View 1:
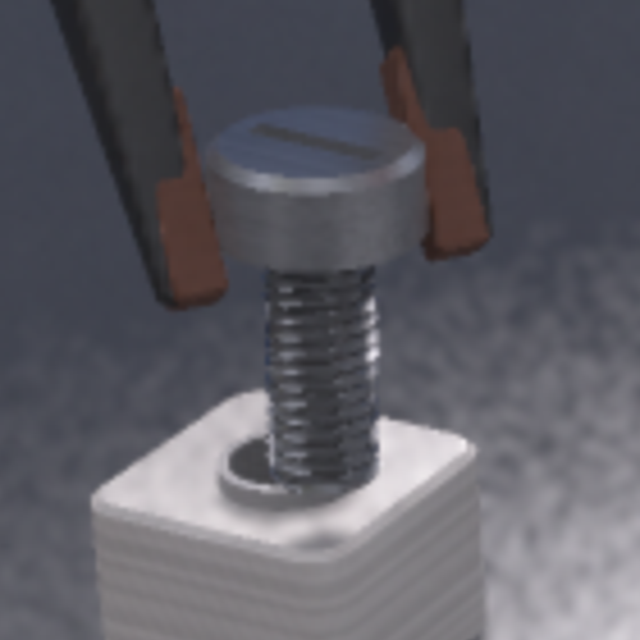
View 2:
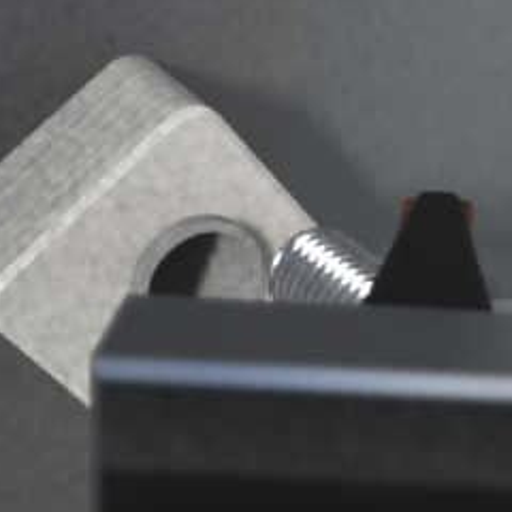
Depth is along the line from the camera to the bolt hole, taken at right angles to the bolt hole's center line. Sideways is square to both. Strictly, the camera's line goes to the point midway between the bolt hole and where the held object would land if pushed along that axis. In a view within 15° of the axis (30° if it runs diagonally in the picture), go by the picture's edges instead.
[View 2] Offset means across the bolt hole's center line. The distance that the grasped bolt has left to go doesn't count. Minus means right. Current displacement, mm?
-10 mm
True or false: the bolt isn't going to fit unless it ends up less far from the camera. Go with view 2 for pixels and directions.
True
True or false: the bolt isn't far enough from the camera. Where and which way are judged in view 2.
False
